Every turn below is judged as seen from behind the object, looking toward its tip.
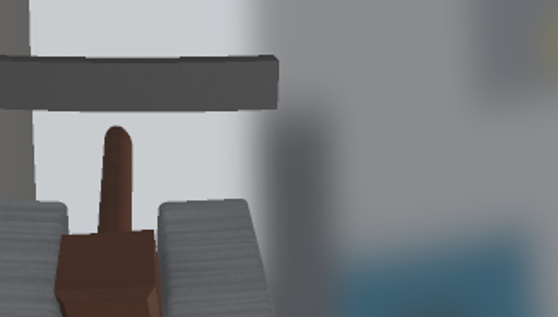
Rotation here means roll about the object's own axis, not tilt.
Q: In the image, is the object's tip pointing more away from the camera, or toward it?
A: Away
